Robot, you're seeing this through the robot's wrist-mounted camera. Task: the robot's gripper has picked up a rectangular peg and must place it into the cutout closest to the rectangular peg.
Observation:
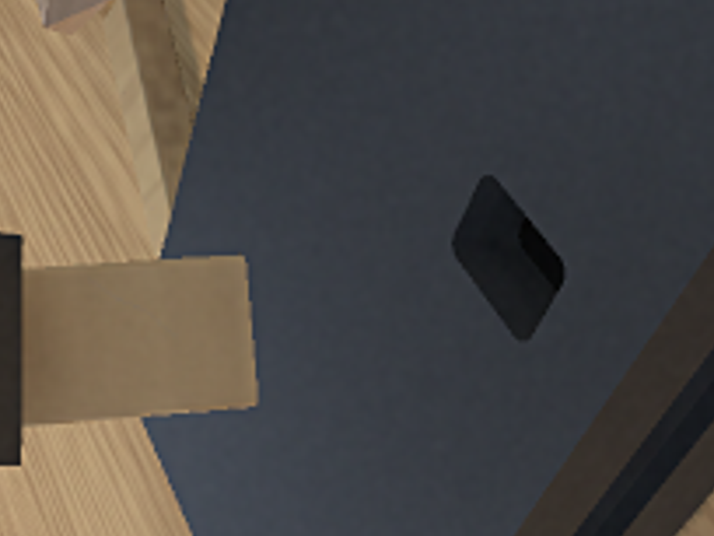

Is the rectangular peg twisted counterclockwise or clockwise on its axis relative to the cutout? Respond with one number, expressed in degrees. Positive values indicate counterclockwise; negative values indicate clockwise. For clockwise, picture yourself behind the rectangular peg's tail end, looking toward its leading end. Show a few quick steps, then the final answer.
Across its leading end, its midline runs from (222, 259) to (235, 406)
Matched to the cutout, that would run from (204, 281) to (256, 387)
So it's rolled about 41° clockwise
Answer: -41
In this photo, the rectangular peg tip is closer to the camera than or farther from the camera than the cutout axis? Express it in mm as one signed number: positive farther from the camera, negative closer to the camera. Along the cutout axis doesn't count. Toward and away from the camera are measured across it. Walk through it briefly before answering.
Leading end at (229, 332), cutout at (505, 257)
Gap along the axis ≈ 25.1 mm
Pushed straight in, it lands at (543, 288)
Its miss has a component of 34.0 px closer to the camera
Scale that way ≈ 8.71 px/mm
Offset = 34.0 / 8.71 = 3.9 mm
Answer: -3.9
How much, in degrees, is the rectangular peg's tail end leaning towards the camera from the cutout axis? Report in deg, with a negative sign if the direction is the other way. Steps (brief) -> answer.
Leading end at (229, 332)
10 mm back along its center line: (93, 343)
If it were straight, that would be at (94, 351)
The difference has a component of 0.7 px closer to the camera
At about 4.65 px/mm, that's 0.7 / 4.65 = 0.2 mm
Its tail end leans asin(0.2 / 10) = 1° that way, so its leading end points farther from the camera
Answer: 1
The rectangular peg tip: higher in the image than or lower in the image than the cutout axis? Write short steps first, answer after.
Leading end at (229, 332), cutout at (505, 257)
Gap along the axis ≈ 25.1 mm
Pushed straight in, it lands at (543, 288)
Its miss has a component of 36.2 px down in the image
Scale that way ≈ 13.26 px/mm
Offset = 36.2 / 13.26 = 2.7 mm
Answer: Lower
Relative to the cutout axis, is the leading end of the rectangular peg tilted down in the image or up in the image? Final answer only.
Down
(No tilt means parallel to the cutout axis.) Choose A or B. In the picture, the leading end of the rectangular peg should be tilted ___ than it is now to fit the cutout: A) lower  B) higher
B
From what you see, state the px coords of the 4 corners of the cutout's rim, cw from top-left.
(486, 166), (571, 270), (524, 350), (447, 246)
